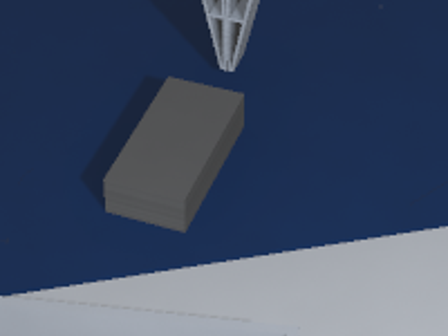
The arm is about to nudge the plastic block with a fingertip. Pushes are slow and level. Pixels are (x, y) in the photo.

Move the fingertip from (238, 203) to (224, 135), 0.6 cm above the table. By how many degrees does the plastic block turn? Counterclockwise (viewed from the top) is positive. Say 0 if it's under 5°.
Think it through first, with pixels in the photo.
In the photo, it goes mostly up.
The center of mass is at (176, 151). Projected to the push's height, it's at (176, 157).
The push's line passes right of the center of mass.
Pushing up, right of the center of mass, turns it counterclockwise.
Answer: 13
